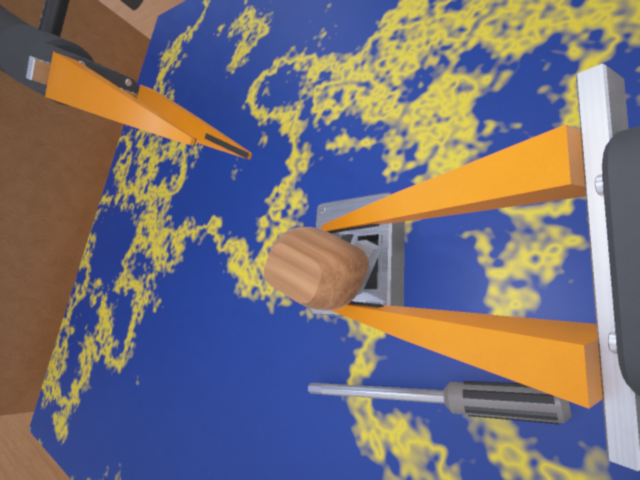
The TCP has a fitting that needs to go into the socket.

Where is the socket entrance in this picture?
[353, 262]
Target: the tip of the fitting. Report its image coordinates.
[350, 259]
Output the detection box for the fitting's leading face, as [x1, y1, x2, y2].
[323, 230, 380, 288]
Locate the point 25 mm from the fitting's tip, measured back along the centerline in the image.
[332, 263]
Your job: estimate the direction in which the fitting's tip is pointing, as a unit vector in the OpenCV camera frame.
[0.46, -0.05, 0.89]
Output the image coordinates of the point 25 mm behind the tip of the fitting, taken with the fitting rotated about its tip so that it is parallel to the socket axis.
[327, 249]
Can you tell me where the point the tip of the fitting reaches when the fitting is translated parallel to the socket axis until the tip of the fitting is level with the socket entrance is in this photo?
[357, 262]
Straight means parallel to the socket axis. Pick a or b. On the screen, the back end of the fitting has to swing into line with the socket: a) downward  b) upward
b
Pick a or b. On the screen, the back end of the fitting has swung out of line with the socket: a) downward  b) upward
a
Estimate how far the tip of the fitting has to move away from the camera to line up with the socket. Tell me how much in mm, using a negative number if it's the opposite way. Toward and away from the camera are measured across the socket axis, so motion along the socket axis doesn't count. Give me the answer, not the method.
2.7
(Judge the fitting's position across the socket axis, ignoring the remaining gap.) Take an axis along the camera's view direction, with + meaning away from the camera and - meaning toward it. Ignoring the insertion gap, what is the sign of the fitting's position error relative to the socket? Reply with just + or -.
-
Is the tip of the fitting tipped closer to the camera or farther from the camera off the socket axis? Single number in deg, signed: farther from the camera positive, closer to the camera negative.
12.4
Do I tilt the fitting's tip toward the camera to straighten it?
Yes.
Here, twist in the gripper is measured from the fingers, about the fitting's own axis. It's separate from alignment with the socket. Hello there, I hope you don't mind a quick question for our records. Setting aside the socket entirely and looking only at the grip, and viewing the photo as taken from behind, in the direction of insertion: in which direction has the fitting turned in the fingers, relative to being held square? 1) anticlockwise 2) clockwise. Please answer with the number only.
2
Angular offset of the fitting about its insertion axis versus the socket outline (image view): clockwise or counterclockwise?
clockwise
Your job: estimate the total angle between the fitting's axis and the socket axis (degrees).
18.1
